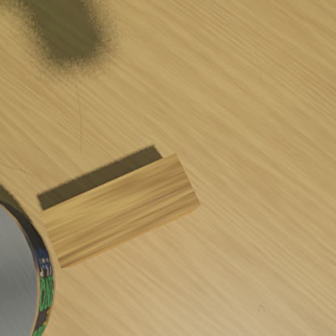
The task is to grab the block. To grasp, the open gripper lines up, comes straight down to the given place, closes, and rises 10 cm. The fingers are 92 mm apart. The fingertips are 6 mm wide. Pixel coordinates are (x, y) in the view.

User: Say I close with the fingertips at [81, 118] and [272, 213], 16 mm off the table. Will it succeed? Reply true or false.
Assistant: false
